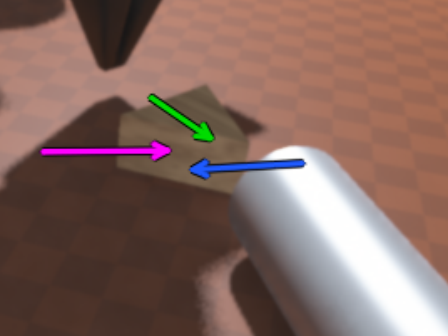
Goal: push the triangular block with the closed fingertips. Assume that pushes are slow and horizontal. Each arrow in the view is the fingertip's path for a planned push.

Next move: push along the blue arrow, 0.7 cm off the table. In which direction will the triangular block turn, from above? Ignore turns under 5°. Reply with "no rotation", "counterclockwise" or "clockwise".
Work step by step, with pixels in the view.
The push goes from (302, 163) to (192, 169).
In the view, it goes mostly left.
The center of mass is at (188, 138). Projected to the push's height, it's at (187, 144).
The push's line passes below the center of mass.
Pushing left, below the center of mass, turns it clockwise.
Answer: clockwise
